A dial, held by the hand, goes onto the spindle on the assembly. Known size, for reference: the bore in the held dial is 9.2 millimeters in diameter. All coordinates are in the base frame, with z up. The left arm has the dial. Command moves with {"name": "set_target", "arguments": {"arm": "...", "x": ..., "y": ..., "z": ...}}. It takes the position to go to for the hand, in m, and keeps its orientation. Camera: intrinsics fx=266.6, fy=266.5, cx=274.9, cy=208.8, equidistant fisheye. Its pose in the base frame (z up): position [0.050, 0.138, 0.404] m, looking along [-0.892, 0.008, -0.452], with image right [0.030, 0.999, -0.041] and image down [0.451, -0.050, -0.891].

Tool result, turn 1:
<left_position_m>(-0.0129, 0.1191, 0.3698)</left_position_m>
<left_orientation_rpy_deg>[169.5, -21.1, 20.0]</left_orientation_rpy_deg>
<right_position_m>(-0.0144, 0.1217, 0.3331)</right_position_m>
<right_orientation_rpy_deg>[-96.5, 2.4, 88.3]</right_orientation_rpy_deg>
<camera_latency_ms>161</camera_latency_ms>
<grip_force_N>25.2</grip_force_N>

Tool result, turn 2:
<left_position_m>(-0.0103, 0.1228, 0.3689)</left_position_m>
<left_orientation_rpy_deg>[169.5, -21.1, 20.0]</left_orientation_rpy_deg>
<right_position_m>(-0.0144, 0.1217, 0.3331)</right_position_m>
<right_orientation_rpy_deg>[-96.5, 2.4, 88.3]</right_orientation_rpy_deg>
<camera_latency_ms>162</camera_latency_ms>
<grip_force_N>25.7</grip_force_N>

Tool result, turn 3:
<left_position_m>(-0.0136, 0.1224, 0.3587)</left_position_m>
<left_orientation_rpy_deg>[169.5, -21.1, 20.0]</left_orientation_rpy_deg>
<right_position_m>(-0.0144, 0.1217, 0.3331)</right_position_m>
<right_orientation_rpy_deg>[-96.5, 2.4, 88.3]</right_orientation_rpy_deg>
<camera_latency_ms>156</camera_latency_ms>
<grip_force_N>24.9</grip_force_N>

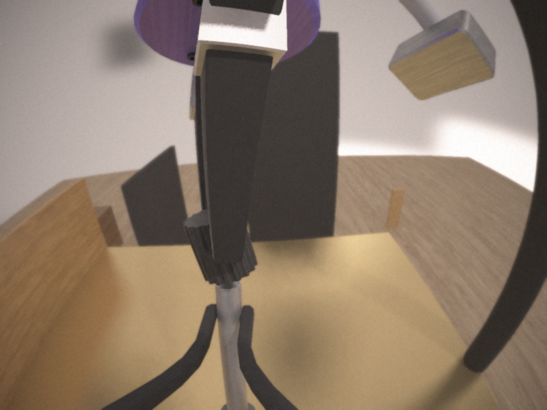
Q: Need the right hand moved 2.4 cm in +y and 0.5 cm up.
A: {"name": "set_target", "arguments": {"arm": "right", "x": -0.0144, "y": 0.1457, "z": 0.3381}}
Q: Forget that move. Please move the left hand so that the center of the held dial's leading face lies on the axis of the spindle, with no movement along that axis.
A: {"name": "set_target", "arguments": {"arm": "left", "x": -0.0187, "y": 0.1205, "z": 0.3566}}
